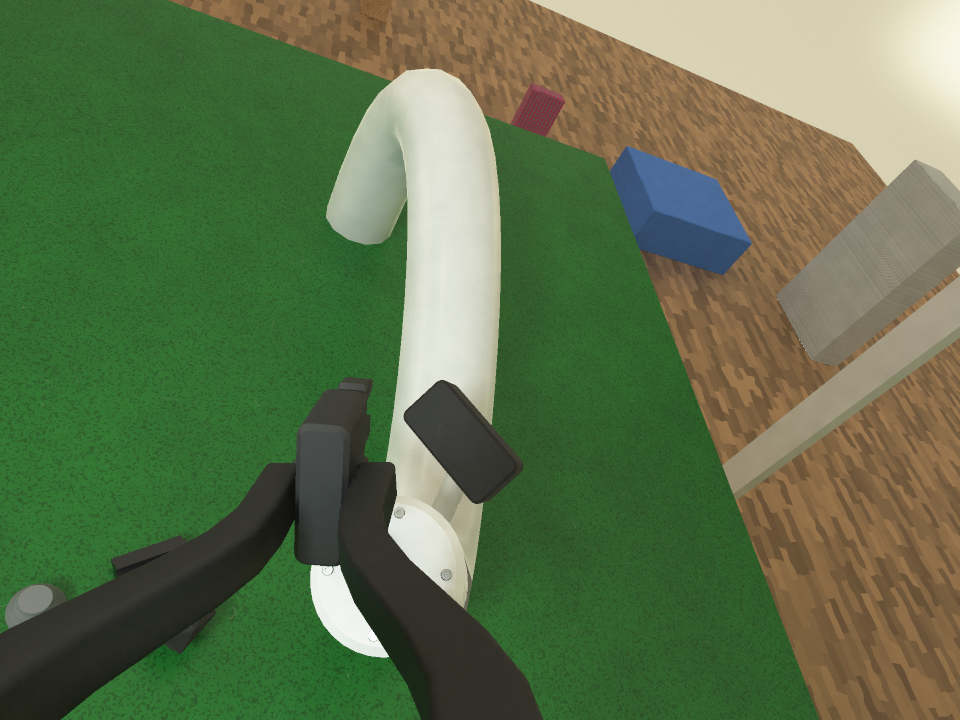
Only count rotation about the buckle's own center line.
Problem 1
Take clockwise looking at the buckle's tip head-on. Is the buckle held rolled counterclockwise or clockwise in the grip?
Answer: counterclockwise

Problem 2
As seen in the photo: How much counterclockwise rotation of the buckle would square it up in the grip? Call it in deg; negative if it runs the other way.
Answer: 6.5

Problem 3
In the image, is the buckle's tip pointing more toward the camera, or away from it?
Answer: away
